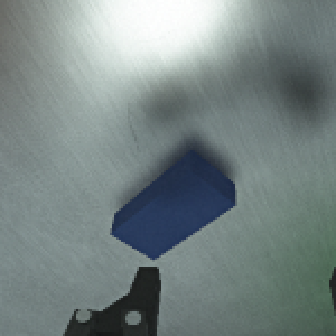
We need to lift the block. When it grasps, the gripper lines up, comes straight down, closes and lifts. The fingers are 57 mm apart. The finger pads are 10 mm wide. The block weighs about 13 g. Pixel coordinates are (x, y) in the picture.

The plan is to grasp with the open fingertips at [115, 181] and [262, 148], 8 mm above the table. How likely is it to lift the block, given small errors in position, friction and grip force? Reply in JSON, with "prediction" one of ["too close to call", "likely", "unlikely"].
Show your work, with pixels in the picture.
Way in: clear.
The fingers overlap it by 4 mm from their tips.
They meet a corner or a slope.
That's too steep for friction to hold.
Answer: {"prediction": "unlikely"}
